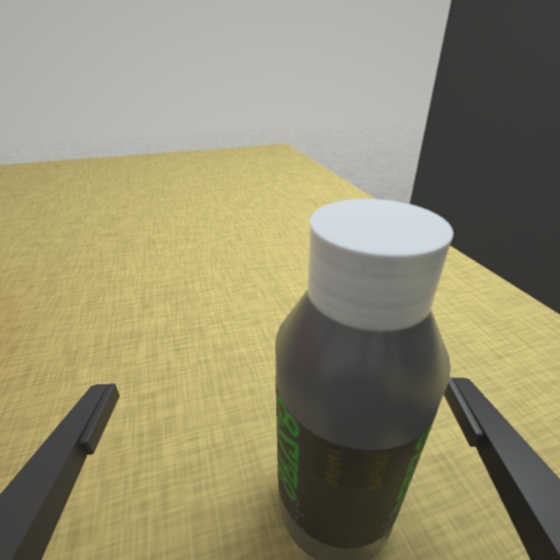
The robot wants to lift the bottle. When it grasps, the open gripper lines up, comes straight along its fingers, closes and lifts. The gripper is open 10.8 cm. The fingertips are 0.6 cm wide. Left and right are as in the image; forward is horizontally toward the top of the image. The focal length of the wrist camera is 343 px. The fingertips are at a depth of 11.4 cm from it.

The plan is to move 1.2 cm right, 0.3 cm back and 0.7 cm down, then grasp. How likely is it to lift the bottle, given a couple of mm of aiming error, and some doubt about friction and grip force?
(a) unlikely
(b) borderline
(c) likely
c

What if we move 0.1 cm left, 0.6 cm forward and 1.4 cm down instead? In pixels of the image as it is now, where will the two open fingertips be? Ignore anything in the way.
(132, 401) and (424, 395)

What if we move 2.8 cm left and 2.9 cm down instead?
(65, 440) and (350, 435)
